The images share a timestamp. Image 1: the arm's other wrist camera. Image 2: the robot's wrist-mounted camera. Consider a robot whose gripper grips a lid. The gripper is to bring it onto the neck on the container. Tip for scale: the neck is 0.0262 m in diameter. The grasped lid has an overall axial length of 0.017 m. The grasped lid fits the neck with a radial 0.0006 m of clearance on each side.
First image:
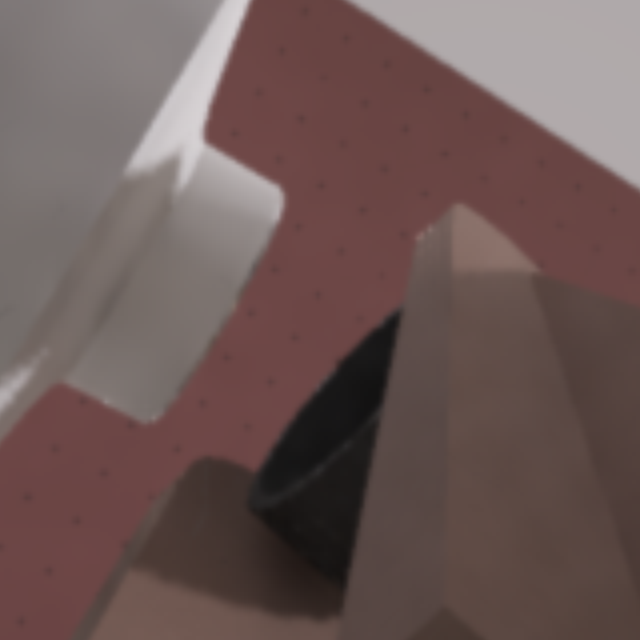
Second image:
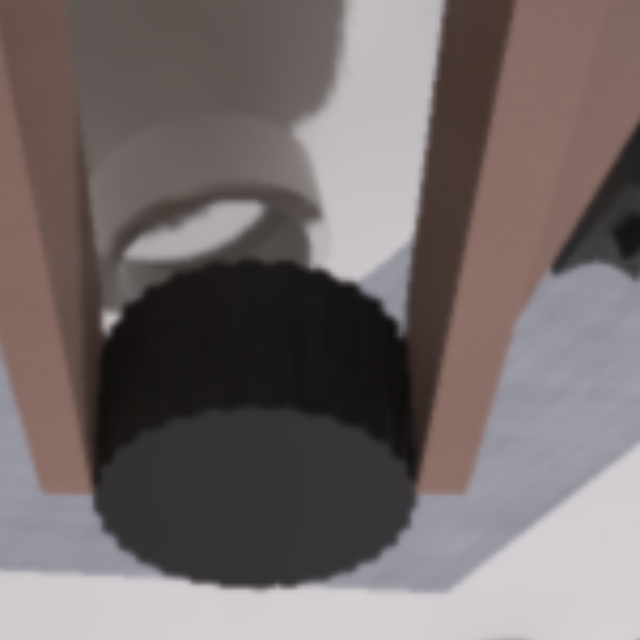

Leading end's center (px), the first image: (356, 386)
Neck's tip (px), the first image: (215, 306)
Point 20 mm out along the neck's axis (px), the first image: (388, 402)
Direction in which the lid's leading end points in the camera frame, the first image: [-0.70, -0.68, -0.22]
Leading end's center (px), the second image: (255, 369)
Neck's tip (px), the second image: (214, 271)
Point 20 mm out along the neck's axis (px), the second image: (252, 433)
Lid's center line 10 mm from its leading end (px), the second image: (255, 451)
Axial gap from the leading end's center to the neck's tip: 15.2 mm
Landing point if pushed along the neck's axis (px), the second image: (225, 245)
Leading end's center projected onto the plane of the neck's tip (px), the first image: (219, 310)

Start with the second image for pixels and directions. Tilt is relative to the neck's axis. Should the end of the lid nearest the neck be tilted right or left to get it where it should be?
left

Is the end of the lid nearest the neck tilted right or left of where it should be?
right

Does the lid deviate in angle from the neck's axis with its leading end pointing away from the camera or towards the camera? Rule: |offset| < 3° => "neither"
Away

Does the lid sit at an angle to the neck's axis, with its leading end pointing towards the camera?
No

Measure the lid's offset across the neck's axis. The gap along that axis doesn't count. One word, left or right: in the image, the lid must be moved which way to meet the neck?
left

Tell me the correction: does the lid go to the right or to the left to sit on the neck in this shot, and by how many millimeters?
To the left, 1.8 millimeters

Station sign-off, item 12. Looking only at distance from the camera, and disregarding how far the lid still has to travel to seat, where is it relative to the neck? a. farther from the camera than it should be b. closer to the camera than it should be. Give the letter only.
b

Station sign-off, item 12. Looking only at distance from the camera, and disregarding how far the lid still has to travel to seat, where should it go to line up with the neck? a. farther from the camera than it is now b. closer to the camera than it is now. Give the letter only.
a
